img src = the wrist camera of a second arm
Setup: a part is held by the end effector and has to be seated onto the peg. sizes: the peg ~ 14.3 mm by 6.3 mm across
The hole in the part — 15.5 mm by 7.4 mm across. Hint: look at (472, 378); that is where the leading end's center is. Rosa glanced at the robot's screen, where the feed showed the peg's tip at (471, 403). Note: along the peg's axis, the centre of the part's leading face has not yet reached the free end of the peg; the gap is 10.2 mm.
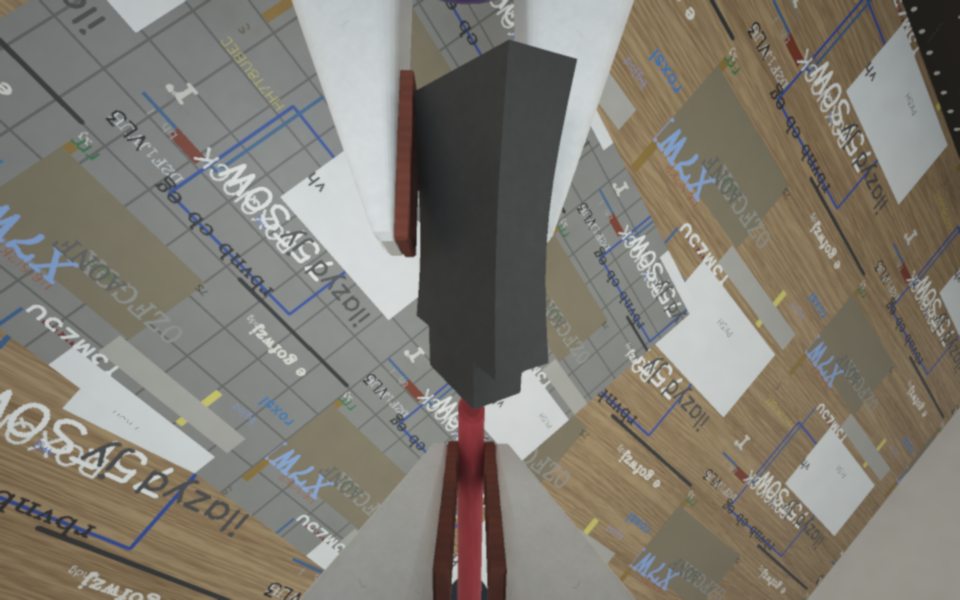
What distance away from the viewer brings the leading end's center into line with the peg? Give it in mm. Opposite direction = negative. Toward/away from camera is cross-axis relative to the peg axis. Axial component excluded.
9
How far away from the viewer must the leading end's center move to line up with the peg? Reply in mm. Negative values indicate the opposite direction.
9
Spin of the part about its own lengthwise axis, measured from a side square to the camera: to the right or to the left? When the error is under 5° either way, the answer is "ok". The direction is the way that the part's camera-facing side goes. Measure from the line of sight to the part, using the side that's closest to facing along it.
right
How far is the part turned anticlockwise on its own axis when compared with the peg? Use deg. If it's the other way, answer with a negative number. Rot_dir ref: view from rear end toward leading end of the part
29
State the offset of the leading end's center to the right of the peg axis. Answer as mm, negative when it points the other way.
0
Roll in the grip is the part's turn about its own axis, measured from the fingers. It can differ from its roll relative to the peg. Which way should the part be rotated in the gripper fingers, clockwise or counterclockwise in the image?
Clockwise
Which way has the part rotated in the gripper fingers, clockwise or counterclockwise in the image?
Counterclockwise
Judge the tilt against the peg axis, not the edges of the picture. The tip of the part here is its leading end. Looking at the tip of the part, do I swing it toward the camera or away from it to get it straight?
Toward
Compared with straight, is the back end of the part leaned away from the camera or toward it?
Toward the camera
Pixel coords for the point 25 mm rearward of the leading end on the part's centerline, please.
(474, 257)
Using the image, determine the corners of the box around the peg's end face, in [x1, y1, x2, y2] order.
[462, 391, 481, 417]
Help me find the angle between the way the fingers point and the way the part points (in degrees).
28°
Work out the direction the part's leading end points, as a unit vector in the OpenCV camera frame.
[-0.02, 0.95, 0.32]
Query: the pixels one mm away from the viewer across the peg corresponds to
2.1
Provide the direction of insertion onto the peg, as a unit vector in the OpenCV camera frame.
[-0.01, 0.98, 0.19]
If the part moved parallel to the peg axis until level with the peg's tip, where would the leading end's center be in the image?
(471, 423)
